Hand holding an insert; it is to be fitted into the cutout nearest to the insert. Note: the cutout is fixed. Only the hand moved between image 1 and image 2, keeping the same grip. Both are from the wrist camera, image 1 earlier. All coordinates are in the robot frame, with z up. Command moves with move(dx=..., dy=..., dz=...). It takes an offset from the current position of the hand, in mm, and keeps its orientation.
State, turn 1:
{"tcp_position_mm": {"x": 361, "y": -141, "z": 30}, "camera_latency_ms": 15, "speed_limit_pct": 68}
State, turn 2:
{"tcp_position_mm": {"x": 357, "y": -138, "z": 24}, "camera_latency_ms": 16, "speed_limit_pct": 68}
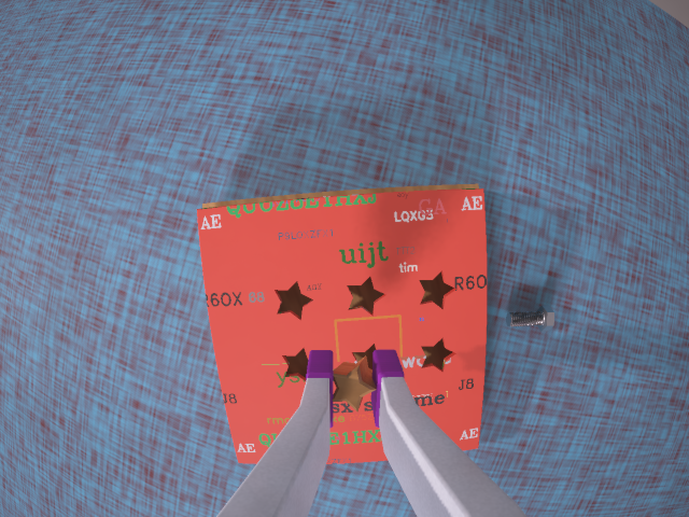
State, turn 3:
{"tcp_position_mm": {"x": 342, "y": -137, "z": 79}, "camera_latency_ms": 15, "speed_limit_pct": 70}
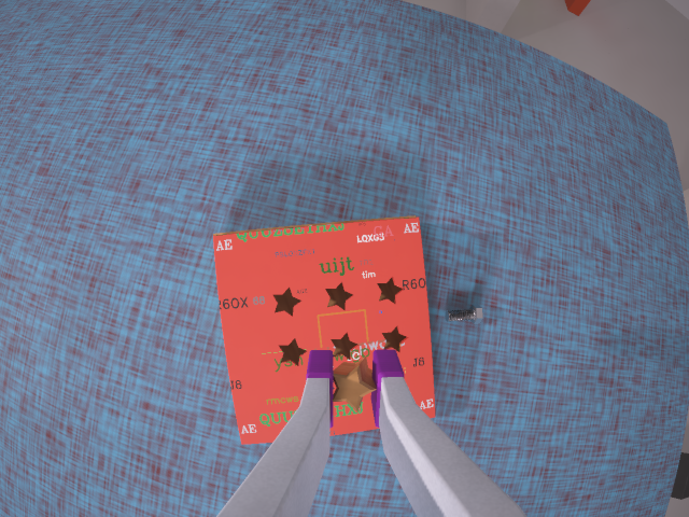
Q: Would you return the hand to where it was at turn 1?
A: move(dx=19, dy=-4, dz=-49)

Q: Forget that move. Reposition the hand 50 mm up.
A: move(dx=0, dy=0, dz=50)
